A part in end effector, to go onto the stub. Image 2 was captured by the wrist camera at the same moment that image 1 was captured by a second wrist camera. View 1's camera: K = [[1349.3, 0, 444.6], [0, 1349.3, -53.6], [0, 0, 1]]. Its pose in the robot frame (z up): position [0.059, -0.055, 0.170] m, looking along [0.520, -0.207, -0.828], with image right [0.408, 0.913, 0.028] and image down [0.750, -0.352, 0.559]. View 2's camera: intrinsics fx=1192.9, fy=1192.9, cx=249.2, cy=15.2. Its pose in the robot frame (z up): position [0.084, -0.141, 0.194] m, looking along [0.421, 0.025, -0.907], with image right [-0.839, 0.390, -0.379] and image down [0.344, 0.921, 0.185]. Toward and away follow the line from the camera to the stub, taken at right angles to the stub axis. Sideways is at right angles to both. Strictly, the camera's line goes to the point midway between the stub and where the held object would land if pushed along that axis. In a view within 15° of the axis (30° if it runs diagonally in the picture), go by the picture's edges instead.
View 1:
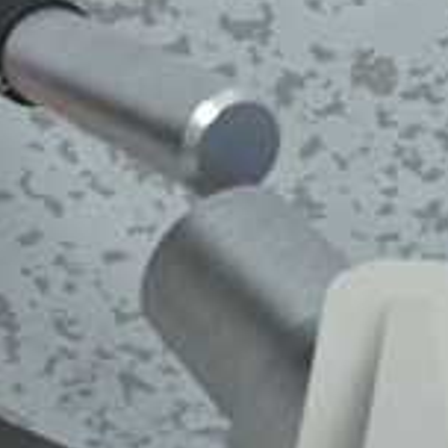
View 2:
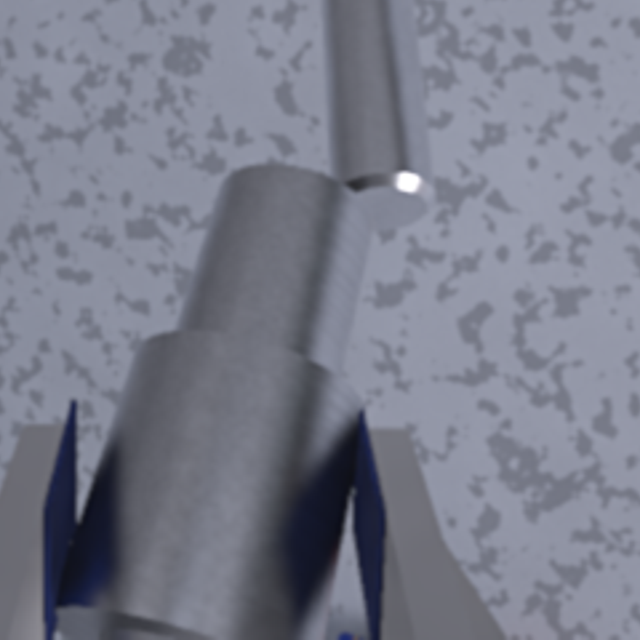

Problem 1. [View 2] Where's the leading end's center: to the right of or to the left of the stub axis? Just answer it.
Left
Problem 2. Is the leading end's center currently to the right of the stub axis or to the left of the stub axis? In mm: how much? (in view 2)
Left, 10.0 mm
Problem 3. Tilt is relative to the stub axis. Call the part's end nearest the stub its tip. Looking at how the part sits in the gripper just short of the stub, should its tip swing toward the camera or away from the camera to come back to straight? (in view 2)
Its tip should swing 2° toward the camera.
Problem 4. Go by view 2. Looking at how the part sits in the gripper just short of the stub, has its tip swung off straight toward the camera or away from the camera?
Its tip has swung 2° away from the camera.
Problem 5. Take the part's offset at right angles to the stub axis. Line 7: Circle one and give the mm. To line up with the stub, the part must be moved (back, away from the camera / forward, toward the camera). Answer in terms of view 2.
Back, away from the camera, 5.0 mm
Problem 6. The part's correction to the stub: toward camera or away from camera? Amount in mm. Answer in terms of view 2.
Away from camera, 5.0 mm.
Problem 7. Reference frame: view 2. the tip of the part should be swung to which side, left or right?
left
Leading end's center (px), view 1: [219, 261]
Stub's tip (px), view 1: [239, 148]
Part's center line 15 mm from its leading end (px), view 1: [302, 350]
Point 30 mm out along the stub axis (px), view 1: [429, 242]
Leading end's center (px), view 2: [296, 208]
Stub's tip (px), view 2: [383, 209]
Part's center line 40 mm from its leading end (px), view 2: [199, 576]
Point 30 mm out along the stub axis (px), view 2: [404, 471]
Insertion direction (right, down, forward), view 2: [0.00, -0.77, 0.63]
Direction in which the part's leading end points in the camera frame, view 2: [0.25, -0.74, 0.62]
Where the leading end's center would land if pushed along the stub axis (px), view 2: [295, 190]
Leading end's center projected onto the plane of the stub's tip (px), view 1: [207, 254]
